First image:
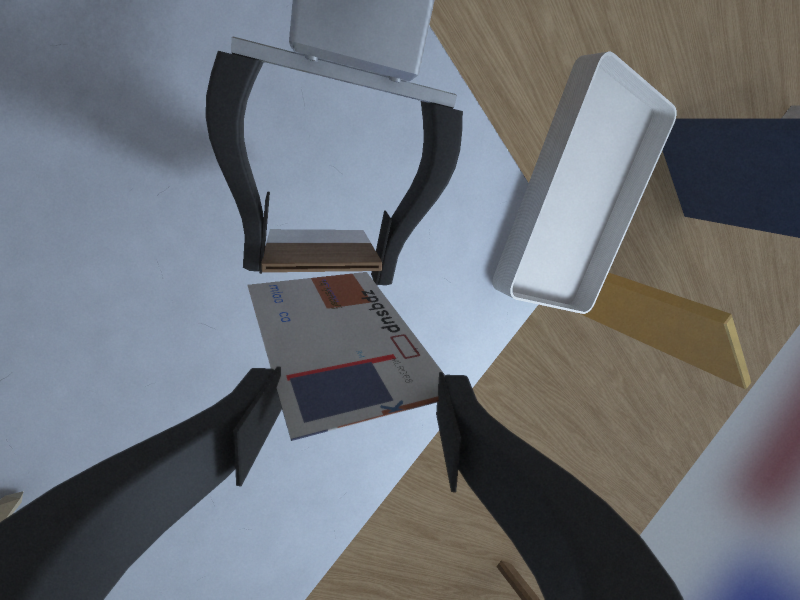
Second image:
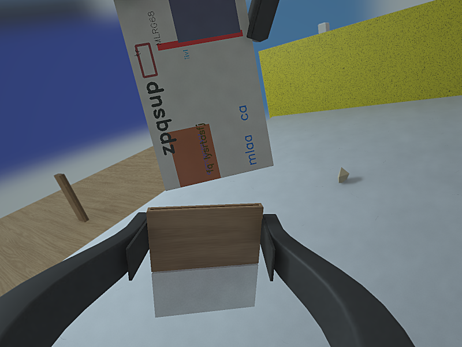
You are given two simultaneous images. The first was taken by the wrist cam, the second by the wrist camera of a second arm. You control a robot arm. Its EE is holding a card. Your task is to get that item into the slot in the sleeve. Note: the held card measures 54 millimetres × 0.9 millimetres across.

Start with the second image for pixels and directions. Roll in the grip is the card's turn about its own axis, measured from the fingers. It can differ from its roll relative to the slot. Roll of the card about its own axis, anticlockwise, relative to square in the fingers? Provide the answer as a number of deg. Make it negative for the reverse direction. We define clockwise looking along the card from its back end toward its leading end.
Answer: -4
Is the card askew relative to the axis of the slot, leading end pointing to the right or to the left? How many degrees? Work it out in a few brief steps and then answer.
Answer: Leading end at (220, 178)
50 mm back along its center line: (197, 70)
If it were straight, that would be at (223, 66)
The difference has a component of 26.8 px to the left
At about 2.32 px/mm, that's 26.8 / 2.32 = 11.6 mm
Its back end leans asin(11.6 / 50) = 13° that way, so its leading end points to the right
Answer: right, 13°
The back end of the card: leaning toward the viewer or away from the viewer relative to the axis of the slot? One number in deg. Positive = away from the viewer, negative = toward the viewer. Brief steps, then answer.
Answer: If it were straight, the card would be seen about 70° from end-on
It's seen about 77° from end-on
Its back end leans 77 - 70 = 7° away from the viewer, so its leading end points toward the viewer
Answer: 7
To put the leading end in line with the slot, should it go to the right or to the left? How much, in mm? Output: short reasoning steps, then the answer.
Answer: Leading end at (220, 178), slot at (206, 206)
Gap along the axis ≈ 15.3 mm
Pushed straight in, it lands at (220, 206)
Its miss has a component of 13.3 px to the right
Scale that way ≈ 1.98 px/mm
Offset = 13.3 / 1.98 = 6.7 mm
Answer: left, 6.7 mm
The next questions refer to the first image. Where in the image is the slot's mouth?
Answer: (323, 267)
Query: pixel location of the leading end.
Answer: (310, 278)
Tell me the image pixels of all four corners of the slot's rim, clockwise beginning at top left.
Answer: (267, 266), (376, 265), (376, 268), (267, 269)
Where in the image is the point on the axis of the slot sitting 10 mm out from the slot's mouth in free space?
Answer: (324, 274)
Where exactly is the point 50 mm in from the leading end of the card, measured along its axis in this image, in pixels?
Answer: (345, 344)
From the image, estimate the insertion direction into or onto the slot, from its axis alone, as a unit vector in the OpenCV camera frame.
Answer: [-0.22, -0.39, 0.90]
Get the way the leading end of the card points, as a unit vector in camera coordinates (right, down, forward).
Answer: [-0.41, -0.51, 0.75]
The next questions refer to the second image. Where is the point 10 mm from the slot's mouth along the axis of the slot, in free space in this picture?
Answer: (207, 188)
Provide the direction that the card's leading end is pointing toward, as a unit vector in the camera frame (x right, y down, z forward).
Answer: [0.20, 0.96, 0.21]
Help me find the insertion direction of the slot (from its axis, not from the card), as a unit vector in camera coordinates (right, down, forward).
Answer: [-0.04, 0.94, 0.33]
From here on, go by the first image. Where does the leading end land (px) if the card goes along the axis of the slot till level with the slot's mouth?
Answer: (309, 267)
